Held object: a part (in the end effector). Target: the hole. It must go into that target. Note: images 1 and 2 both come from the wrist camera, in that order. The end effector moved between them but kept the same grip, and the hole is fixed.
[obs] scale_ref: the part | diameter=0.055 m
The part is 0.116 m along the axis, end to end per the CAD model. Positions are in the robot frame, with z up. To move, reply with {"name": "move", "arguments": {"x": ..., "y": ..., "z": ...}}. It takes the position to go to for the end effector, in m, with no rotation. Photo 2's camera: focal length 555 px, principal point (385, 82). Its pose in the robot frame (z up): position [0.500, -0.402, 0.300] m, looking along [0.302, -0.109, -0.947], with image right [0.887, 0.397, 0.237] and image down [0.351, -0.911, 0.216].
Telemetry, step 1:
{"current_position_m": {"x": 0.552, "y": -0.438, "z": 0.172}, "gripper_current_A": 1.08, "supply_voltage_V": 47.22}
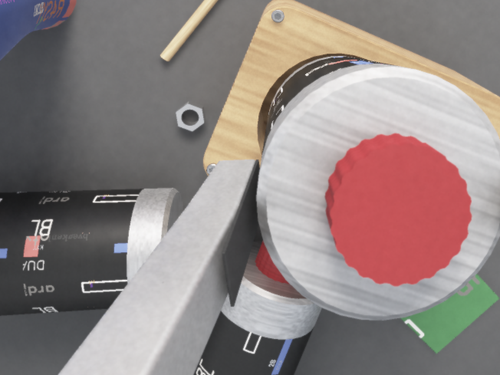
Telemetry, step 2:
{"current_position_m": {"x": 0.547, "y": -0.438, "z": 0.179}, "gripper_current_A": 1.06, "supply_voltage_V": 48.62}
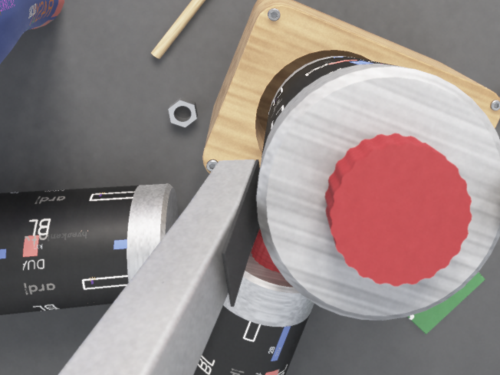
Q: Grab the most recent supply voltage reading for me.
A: 48.62 V
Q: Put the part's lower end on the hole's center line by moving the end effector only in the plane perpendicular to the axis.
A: {"name": "move", "arguments": {"x": 0.549, "y": -0.443, "z": 0.179}}
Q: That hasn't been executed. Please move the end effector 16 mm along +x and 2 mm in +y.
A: {"name": "move", "arguments": {"x": 0.563, "y": -0.436, "z": 0.179}}
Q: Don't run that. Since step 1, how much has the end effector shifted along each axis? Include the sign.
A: {"x": -0.005, "y": 0.000, "z": 0.007}
